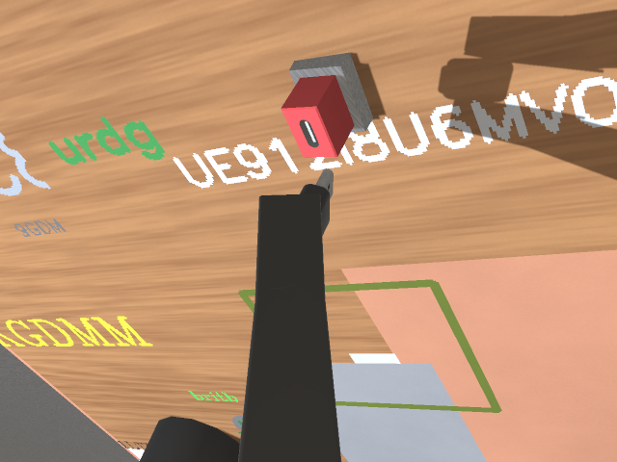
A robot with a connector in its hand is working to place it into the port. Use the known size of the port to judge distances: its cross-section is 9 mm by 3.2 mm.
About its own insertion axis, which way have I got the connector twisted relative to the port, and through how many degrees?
Clockwise, through 20 degrees.
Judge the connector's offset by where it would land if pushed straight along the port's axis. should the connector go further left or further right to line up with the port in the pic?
further left
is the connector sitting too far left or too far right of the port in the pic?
too far right
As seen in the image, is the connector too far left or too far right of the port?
Too far right
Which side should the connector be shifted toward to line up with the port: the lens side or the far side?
the far side
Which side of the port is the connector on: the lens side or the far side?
the lens side
